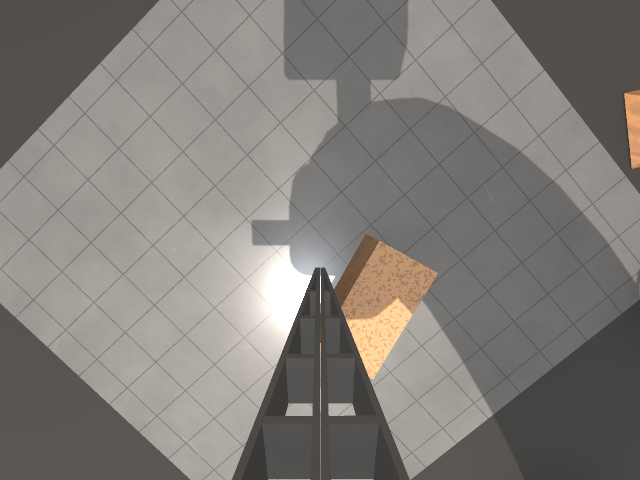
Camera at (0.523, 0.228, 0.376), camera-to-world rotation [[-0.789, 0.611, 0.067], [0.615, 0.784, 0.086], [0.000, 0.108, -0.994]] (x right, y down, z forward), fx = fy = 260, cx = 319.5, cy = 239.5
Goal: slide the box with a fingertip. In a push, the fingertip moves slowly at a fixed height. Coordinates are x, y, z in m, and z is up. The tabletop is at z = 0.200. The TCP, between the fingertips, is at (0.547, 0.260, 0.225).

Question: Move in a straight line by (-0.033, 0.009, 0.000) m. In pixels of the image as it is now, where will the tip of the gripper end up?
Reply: (373, 257)

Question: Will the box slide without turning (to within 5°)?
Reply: No

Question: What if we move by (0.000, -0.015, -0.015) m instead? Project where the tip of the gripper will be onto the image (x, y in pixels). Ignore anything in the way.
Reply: (305, 255)
